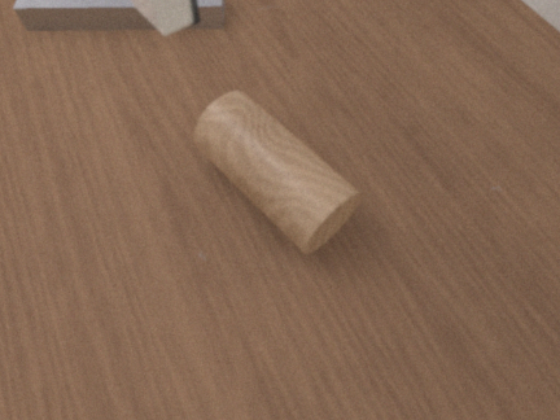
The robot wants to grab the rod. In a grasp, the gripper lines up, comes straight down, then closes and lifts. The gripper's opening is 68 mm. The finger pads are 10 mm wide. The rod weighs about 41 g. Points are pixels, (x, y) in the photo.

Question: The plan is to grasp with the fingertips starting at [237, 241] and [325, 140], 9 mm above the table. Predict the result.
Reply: It's held firmly, and lifts cleanly.
